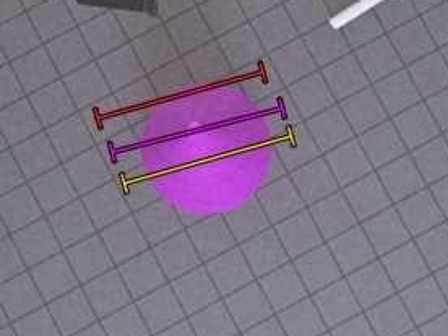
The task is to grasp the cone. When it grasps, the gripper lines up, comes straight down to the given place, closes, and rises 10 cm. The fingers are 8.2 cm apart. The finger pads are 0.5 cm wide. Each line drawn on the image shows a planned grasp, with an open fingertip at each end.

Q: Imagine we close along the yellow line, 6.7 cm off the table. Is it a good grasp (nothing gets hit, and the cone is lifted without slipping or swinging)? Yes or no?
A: No
